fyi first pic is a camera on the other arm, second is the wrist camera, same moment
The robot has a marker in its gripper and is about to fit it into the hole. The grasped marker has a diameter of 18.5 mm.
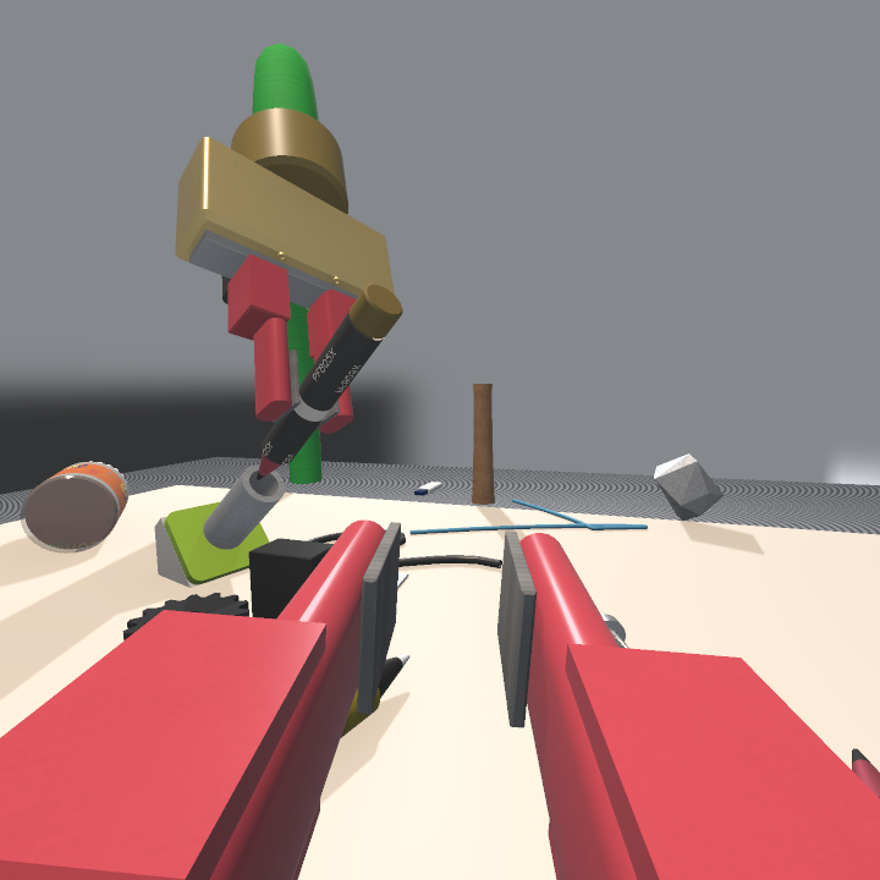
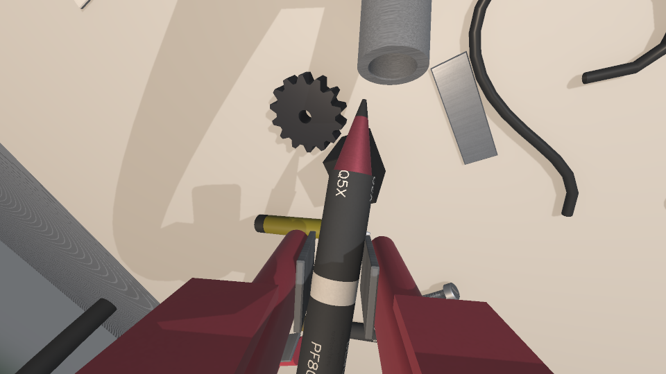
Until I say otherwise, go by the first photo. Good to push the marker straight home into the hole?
Not yet. Swing the marker's back end 2 deg right and 6 deg away from the camera, pivoting on its leading end. Shift the marker 4.4 mm right and 10.3 mm away from the camera. Then slide it straight in.
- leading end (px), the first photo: [258, 478]
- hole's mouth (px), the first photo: [264, 483]
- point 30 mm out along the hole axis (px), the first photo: [287, 455]
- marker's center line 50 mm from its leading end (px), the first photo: [292, 430]
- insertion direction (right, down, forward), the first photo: [-0.63, 0.58, 0.51]
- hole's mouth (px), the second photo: [392, 67]
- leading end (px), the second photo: [364, 99]
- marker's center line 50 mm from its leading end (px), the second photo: [345, 219]
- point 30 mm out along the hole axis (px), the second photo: [388, 141]
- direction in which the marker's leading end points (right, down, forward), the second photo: [0.16, -0.99, 0.05]
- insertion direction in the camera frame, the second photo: [0.07, -0.99, 0.10]
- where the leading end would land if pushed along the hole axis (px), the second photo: [366, 73]
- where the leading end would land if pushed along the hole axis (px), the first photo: [249, 489]

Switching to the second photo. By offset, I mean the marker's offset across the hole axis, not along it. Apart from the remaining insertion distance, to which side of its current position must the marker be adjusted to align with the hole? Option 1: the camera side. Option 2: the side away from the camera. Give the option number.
1
